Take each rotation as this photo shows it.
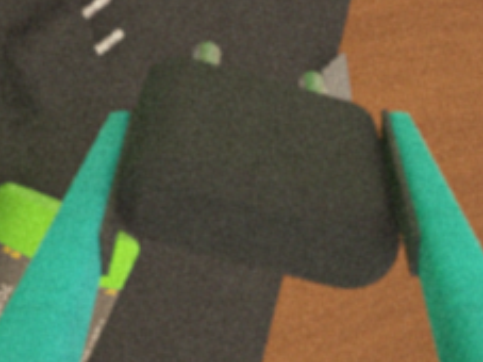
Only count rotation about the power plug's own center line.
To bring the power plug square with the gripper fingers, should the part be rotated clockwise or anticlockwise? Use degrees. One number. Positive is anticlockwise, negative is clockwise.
17
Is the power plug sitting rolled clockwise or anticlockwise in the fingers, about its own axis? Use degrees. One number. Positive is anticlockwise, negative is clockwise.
-17
